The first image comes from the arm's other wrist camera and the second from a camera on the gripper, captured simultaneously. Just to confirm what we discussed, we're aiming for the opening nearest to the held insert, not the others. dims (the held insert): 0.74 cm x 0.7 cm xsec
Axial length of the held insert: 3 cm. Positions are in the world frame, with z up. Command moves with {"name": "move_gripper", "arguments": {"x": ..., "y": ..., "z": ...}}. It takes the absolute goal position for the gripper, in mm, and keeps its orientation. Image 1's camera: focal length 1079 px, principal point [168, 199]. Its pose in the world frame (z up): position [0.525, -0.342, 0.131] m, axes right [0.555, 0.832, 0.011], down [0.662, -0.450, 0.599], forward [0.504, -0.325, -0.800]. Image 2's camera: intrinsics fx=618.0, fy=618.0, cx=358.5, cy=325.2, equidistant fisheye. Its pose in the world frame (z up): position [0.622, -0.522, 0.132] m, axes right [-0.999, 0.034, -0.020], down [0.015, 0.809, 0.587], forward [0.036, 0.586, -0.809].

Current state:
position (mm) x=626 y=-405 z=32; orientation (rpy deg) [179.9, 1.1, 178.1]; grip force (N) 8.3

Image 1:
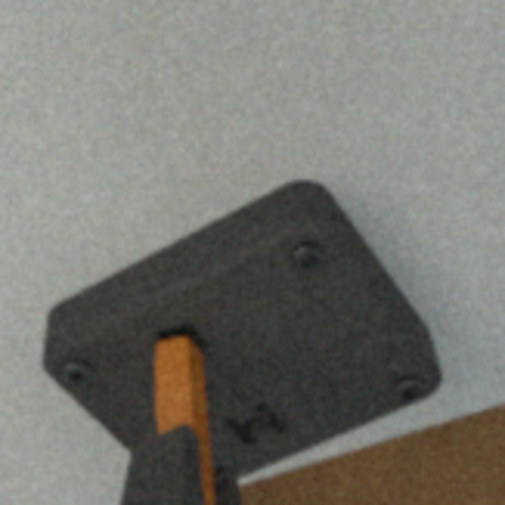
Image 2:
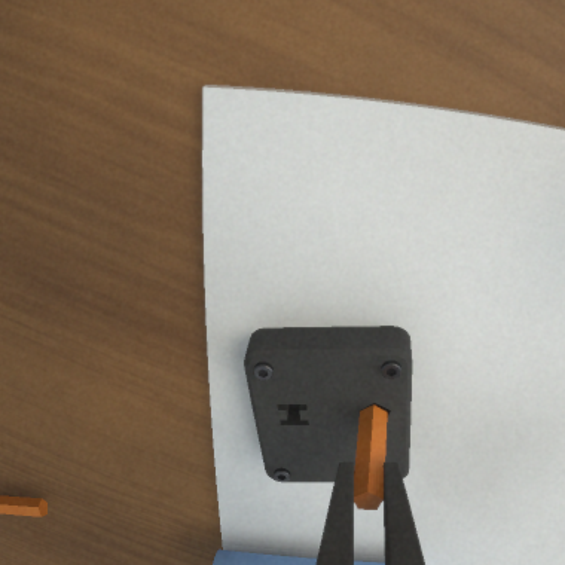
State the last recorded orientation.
[179.9, 1.1, 178.1]
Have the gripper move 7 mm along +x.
{"name": "move_gripper", "arguments": {"x": 633, "y": -405, "z": 32}}
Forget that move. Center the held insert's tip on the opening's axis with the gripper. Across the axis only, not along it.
{"name": "move_gripper", "arguments": {"x": 626, "y": -404, "z": 32}}
